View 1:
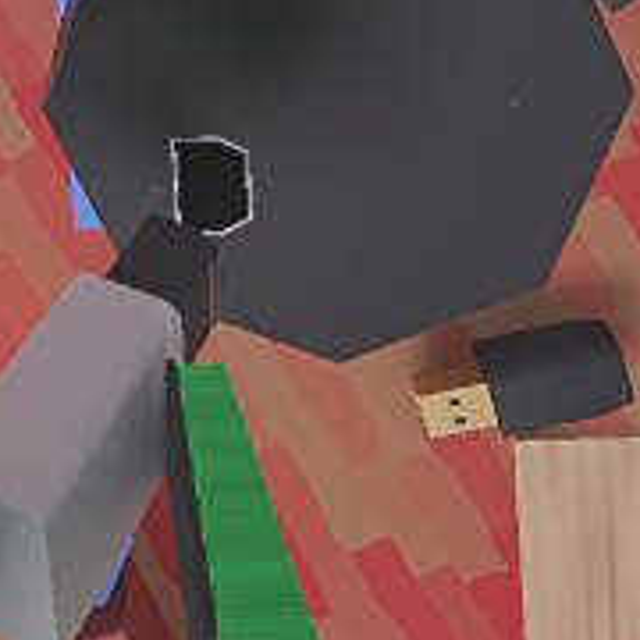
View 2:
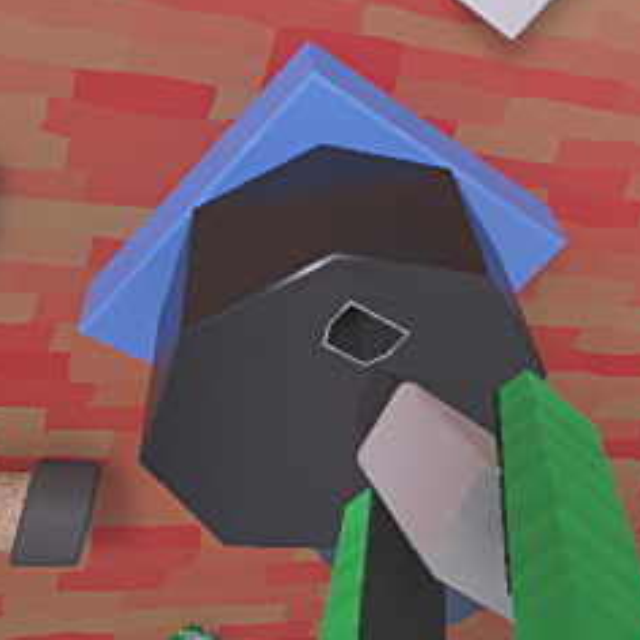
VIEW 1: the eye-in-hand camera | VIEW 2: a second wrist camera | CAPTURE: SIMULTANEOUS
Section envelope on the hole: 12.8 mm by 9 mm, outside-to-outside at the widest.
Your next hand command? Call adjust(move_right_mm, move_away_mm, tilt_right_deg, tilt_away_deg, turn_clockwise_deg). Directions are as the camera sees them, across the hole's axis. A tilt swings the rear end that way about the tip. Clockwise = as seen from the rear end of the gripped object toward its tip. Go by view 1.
adjust(3.6, 0.2, 27, -8, -2)
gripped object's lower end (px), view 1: [188, 267]
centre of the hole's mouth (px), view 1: [212, 186]
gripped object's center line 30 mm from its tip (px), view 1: [49, 480]
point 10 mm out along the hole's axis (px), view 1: [217, 229]
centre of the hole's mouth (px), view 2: [362, 336]
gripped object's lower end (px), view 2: [392, 409]
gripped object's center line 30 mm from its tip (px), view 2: [477, 507]
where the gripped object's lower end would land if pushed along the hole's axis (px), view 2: [376, 322]
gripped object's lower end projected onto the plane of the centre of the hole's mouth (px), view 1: [183, 185]
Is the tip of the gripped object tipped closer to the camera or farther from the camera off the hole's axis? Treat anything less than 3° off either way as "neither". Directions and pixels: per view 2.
farther
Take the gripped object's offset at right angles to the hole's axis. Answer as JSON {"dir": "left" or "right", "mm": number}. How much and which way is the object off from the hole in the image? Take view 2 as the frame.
{"dir": "right", "mm": 3}
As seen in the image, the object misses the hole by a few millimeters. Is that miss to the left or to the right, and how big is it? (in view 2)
To the right, 3 mm
